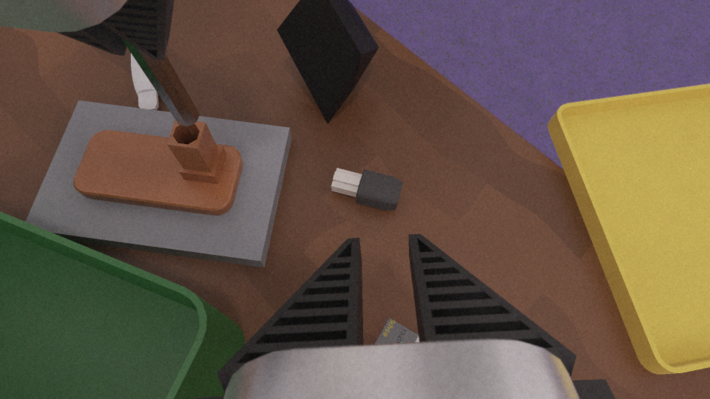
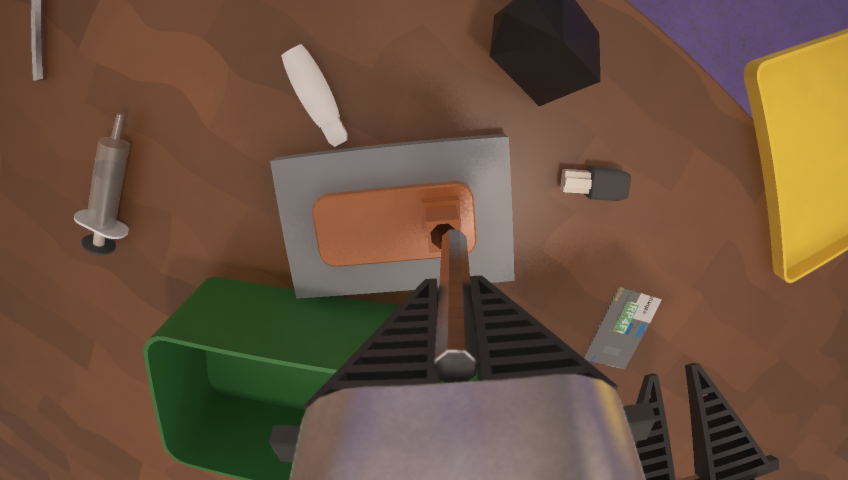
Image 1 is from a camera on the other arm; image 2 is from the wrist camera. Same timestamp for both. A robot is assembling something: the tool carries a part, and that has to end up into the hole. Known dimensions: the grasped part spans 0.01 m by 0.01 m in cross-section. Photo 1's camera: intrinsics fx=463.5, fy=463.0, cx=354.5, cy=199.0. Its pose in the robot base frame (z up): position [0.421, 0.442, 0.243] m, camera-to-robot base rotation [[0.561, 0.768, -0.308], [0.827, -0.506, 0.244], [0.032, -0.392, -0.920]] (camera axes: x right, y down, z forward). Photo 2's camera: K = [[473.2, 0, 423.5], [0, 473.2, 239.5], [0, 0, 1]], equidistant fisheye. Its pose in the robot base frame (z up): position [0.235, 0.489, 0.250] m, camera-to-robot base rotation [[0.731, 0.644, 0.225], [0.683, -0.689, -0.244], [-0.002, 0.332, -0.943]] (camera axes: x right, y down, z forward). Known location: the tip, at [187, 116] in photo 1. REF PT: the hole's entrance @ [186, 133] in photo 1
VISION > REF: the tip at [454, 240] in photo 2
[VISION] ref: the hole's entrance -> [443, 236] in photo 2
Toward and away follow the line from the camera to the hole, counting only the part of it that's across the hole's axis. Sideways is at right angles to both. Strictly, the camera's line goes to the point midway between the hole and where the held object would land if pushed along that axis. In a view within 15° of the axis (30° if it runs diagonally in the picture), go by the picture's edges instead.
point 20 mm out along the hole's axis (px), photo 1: [172, 108]
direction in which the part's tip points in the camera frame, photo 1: [0.02, 0.40, 0.92]
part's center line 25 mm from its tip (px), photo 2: [454, 263]
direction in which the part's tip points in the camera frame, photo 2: [0.05, -0.33, 0.94]
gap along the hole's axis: 11.9 mm
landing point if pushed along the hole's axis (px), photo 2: [452, 231]
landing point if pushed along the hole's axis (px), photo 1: [195, 131]

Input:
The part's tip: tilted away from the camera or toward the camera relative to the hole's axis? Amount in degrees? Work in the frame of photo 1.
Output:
2° toward

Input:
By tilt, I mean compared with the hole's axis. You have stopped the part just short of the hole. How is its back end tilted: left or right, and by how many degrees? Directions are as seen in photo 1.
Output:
Left, 2°

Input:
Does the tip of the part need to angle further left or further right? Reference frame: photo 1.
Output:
Further left
